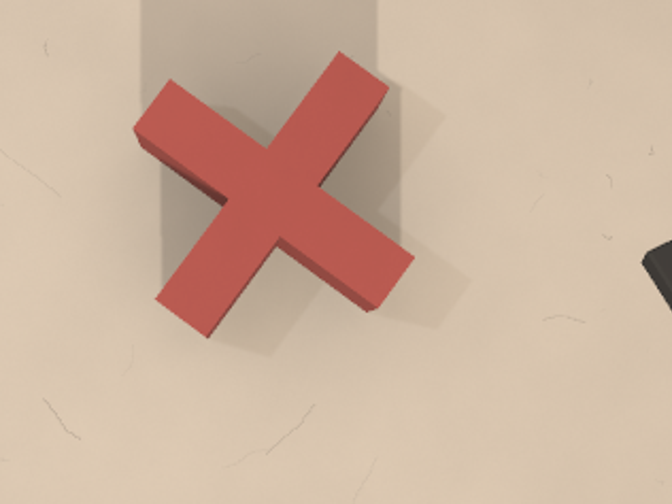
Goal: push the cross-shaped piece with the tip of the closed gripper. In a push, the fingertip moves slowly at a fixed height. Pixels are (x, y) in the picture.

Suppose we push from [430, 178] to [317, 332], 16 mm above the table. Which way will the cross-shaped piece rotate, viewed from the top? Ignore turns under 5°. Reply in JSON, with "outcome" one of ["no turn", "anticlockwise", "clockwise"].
{"outcome": "clockwise"}
